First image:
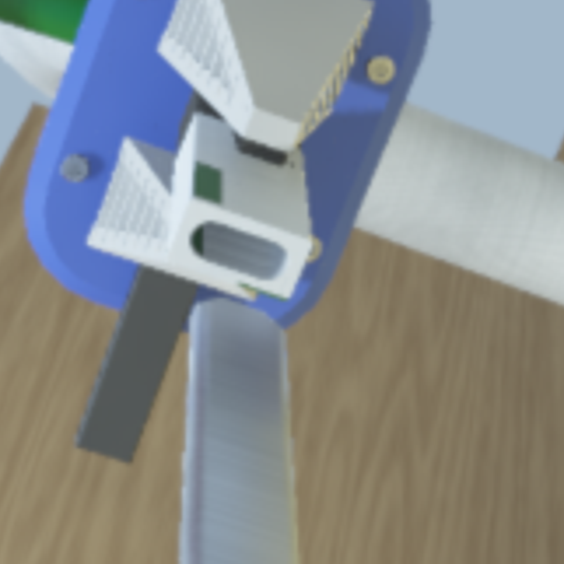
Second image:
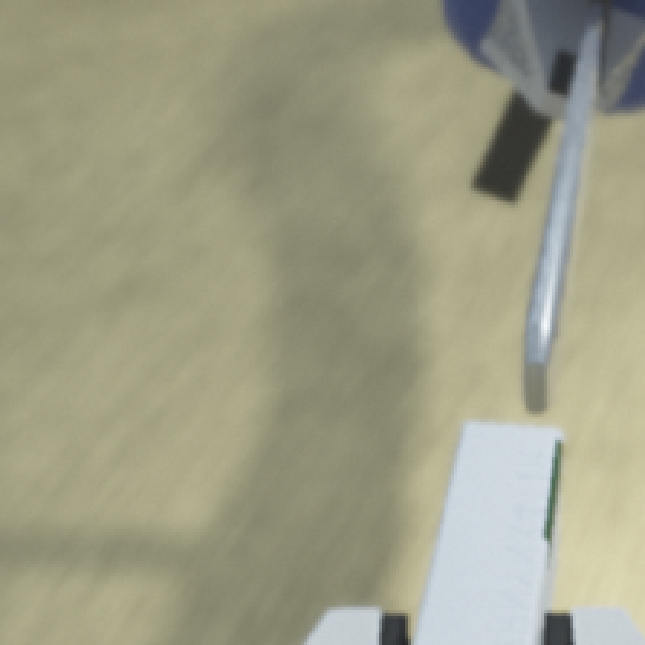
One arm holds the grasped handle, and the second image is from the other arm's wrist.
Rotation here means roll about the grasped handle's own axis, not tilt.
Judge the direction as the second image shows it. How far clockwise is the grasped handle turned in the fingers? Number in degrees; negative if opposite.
-21
